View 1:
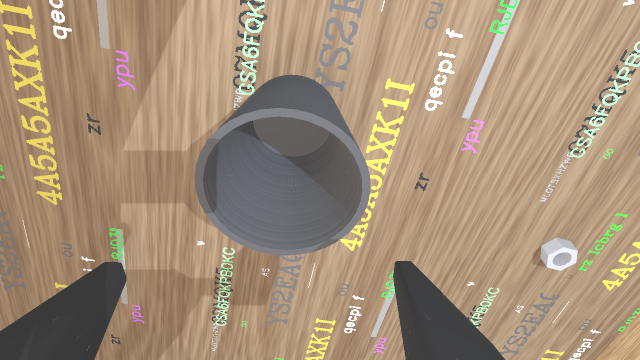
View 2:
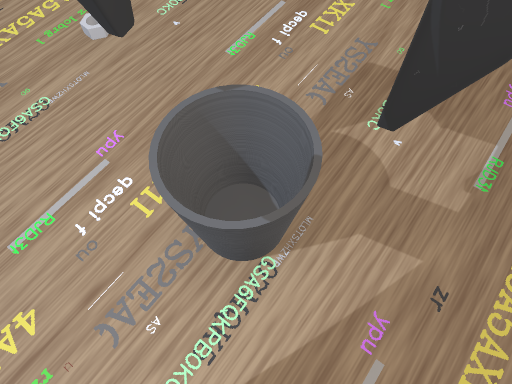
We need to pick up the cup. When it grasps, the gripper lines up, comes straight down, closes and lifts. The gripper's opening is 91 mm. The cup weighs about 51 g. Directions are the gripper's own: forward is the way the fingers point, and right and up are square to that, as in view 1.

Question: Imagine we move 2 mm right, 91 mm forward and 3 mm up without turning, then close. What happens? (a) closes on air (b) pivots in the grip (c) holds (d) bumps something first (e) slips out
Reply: c
